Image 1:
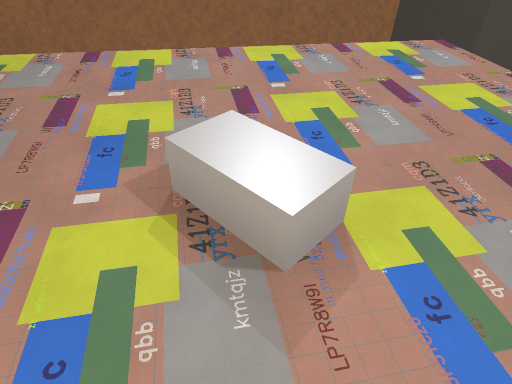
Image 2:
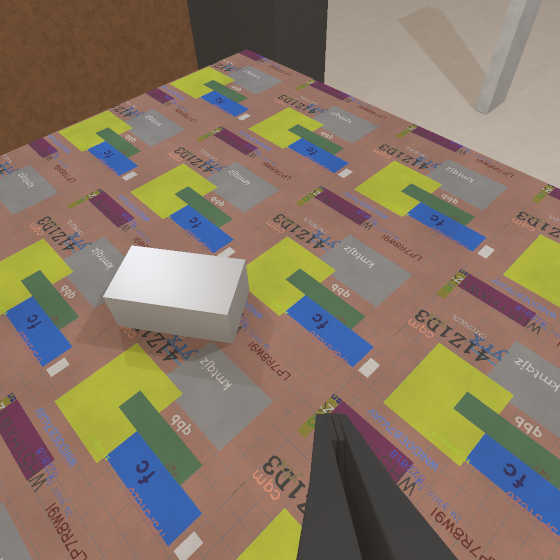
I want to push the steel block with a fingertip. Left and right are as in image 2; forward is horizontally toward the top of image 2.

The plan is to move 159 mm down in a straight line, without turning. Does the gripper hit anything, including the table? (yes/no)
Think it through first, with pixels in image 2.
Path of the gripper's tip: [331, 442] to [314, 547]
Height above the table: 182 mm to 23 mm
Nothing is in the way.
Answer: no
